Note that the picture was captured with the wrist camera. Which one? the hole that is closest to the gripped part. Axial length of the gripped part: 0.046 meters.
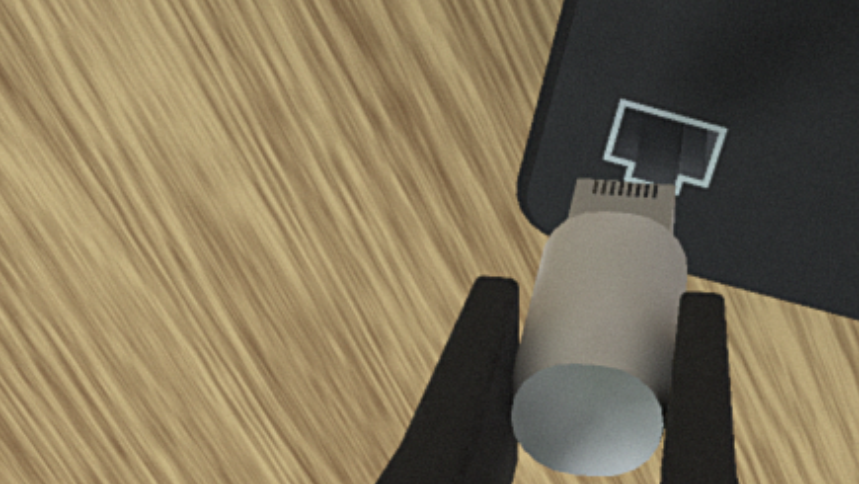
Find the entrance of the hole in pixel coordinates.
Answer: [664, 143]
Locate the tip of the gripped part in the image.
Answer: [625, 206]
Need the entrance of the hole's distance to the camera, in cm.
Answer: 22.1 cm
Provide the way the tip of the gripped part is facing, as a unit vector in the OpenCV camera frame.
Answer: [0.06, -0.54, 0.84]
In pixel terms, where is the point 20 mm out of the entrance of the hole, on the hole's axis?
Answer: [654, 224]
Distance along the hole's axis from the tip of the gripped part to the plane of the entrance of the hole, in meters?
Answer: 0.0167 m
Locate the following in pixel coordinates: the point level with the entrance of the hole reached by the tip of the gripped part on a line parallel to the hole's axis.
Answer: [635, 139]
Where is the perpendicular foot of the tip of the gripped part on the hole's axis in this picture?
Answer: [656, 210]
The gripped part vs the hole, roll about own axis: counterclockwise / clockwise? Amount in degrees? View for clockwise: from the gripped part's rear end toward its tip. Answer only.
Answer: 13.0° counterclockwise
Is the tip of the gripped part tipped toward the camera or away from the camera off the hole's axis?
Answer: Away
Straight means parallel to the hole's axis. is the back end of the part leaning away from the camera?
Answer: no
